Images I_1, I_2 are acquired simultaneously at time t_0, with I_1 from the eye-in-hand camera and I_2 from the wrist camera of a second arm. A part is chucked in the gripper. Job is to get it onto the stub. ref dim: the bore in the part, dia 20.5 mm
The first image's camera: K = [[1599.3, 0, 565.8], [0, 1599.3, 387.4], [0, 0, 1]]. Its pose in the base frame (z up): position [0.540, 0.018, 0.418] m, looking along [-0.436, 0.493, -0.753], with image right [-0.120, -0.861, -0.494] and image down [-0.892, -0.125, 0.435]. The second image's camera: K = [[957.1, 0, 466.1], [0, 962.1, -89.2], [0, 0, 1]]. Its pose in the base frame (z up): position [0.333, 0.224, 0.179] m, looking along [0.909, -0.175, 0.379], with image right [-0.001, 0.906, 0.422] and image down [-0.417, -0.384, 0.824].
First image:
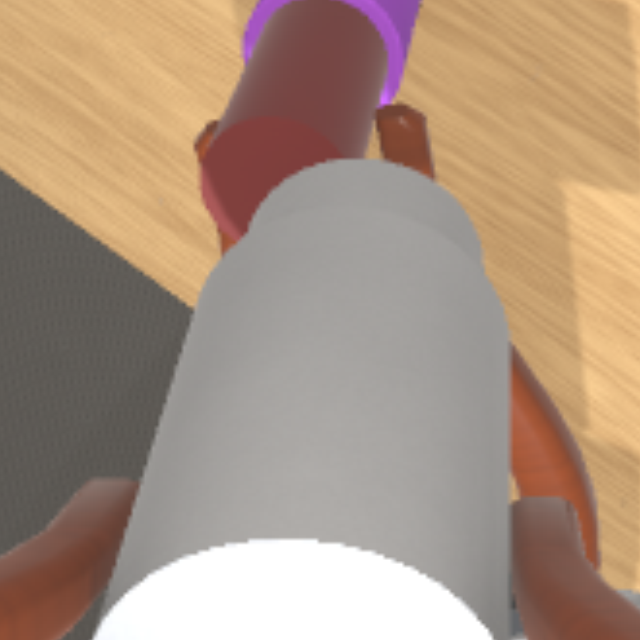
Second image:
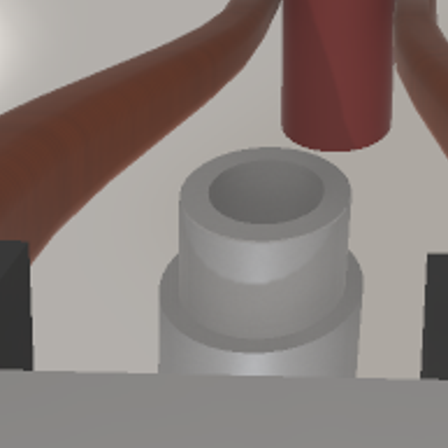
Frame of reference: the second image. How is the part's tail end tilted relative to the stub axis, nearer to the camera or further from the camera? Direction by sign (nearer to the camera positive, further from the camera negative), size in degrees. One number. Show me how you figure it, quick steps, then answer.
Leading end at (267, 190)
30 mm back along its center line: (261, 330)
If it were straight, that would be at (267, 328)
The difference has a component of 2.0 px nearer to the camera
At about 3.8 px/mm, that's 2.0 / 3.8 = 0.5 mm
Its tail end leans asin(0.5 / 30) = 1° that way, so its leading end points further from the camera
=> 1
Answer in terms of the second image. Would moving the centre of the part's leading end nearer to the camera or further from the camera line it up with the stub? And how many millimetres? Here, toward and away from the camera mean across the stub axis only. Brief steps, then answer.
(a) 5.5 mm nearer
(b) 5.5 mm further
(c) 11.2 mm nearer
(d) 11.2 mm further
The second image: leading end at (267, 190), stub at (336, 122)
The first image: leading end at (364, 265), stub at (276, 188)
Let g be the gap along the axis, d the offset away from the second image's camera, and s the offset to the right in the second image
s ≈ -12.4 mm
In the second image it looks 11.8 mm out along the axis: 0.87 g - 0.5 d - 0.02 s = 11.8
In the first image it looks 5.3 mm out along the axis: 0.47 g - 0.82 d + 0.32 s = 5.3
Solving: g = 10.1 mm, d = -5.5 mm
=> b
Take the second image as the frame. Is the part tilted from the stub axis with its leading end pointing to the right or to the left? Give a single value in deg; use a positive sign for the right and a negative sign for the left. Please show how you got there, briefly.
Leading end at (267, 190)
30 mm back along its center line: (261, 330)
If it were straight, that would be at (267, 328)
The difference has a component of 6.0 px to the left
At about 5.41 px/mm, that's 6.0 / 5.41 = 1.1 mm
Its tail end leans asin(1.1 / 30) = 2° that way, so its leading end points to the right
=> 2
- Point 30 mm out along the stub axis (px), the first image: (235, 304)
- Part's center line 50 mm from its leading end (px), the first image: (328, 512)
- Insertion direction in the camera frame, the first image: [0.01, -0.55, 0.84]
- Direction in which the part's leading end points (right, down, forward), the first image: [-0.03, -0.56, 0.82]
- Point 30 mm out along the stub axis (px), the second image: (333, 260)
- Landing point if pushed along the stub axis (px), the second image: (267, 140)
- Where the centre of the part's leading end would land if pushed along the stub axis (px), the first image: (373, 227)
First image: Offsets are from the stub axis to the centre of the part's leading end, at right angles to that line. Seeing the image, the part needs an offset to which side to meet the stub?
The left
